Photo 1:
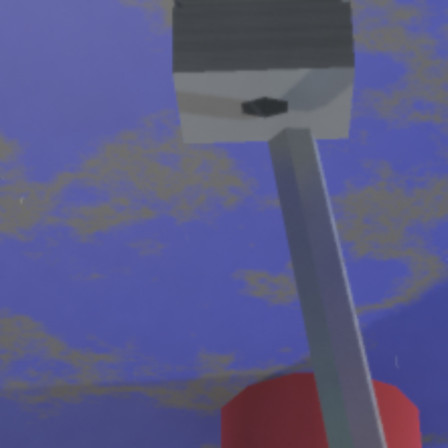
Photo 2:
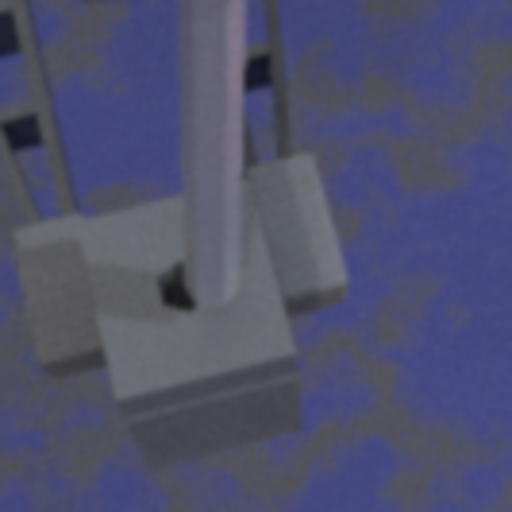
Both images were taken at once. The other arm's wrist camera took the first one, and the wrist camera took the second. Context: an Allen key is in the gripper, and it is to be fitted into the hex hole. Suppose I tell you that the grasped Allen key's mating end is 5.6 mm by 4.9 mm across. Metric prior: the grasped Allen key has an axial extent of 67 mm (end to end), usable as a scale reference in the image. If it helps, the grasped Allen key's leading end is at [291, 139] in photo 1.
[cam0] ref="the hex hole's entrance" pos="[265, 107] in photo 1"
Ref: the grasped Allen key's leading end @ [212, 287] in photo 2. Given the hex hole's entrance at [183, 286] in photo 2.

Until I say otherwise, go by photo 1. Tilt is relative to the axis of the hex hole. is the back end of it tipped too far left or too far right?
right
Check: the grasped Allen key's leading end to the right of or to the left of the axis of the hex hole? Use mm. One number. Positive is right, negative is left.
2.8
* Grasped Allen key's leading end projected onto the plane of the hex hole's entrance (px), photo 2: [214, 296]
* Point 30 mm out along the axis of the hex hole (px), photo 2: [154, 181]
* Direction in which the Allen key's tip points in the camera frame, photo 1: [-0.16, -0.68, 0.72]
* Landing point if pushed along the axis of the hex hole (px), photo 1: [290, 113]
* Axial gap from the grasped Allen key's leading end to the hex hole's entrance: 3.1 mm
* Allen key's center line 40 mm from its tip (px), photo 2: [211, 19]
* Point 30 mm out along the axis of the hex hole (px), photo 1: [274, 386]
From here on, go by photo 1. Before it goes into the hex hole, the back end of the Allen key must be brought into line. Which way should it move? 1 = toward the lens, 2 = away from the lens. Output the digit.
2
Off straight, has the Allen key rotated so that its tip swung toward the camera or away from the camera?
Away from the camera
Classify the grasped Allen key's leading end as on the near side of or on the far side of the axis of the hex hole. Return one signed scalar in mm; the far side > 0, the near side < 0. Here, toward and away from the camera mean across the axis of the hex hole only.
2.0
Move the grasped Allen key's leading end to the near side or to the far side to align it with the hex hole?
Near side
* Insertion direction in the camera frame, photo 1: [-0.03, -0.85, 0.52]
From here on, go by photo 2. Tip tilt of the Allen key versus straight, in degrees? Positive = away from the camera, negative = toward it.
-15°
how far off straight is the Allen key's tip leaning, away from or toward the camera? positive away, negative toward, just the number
-15°
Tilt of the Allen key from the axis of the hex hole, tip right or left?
Left
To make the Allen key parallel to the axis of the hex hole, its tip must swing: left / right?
Right
